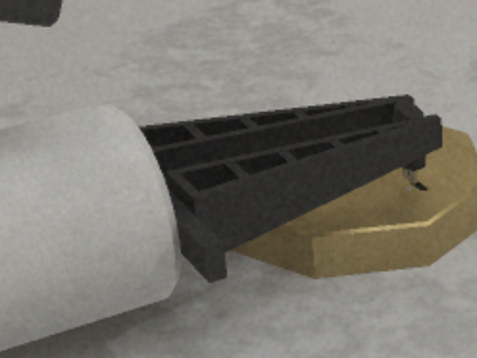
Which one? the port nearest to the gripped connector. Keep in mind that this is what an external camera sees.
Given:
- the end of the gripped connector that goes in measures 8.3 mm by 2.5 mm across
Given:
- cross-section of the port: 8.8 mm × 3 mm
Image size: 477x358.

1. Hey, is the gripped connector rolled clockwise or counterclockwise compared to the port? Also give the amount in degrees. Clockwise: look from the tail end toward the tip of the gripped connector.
Hard to tell from this view: somewhere between 30.0 degrees clockwise and 6.0 degrees counterclockwise. A closer look or another angle would help.
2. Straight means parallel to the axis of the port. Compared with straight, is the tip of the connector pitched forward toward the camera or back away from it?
The tip is pitched back away from the camera.
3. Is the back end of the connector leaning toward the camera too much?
Yes
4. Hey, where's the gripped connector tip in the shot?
(409, 178)
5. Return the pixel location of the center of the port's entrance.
(418, 185)
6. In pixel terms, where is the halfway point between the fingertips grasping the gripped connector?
(425, 120)
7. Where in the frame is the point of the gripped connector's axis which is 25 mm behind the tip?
(409, 115)
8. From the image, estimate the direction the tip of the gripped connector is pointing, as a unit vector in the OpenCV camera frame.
[-0.09, 0.82, 0.57]
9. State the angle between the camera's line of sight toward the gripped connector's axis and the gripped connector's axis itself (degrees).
56.8 degrees
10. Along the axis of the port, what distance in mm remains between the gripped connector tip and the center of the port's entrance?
3.4 mm
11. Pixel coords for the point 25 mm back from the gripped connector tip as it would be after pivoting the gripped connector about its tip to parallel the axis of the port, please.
(407, 111)
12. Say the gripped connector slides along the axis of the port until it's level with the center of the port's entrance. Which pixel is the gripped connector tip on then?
(409, 187)
